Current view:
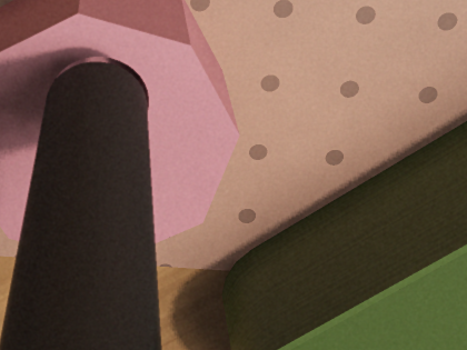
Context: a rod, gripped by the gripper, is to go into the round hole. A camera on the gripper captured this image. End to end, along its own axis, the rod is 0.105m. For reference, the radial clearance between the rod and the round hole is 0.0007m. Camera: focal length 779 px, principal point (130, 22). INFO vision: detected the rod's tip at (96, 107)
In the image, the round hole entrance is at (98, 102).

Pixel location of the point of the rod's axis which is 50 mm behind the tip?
(88, 228)

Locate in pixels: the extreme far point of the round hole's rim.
(96, 145)

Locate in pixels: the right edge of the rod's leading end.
(146, 110)

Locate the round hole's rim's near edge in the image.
(101, 56)

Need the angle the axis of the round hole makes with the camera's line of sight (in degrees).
29 degrees

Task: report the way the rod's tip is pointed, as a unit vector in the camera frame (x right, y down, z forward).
[-0.01, -0.38, 0.92]

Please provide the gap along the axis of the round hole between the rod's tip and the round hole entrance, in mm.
12 mm

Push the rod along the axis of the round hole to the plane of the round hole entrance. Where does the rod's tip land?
(97, 86)

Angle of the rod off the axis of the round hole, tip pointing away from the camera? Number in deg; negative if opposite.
0

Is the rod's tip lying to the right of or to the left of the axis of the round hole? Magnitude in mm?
Left, 1 mm

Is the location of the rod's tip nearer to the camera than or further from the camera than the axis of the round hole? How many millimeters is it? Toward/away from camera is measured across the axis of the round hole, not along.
Nearer, 5 mm
